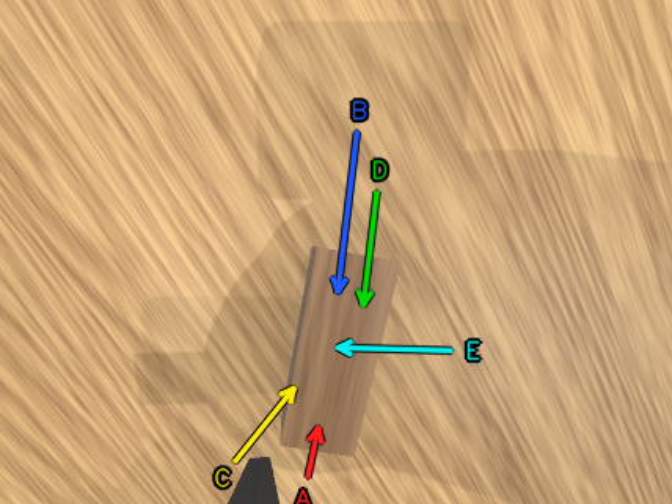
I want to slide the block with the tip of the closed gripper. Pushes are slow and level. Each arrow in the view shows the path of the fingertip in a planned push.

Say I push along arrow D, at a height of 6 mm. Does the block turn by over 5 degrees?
Yes.
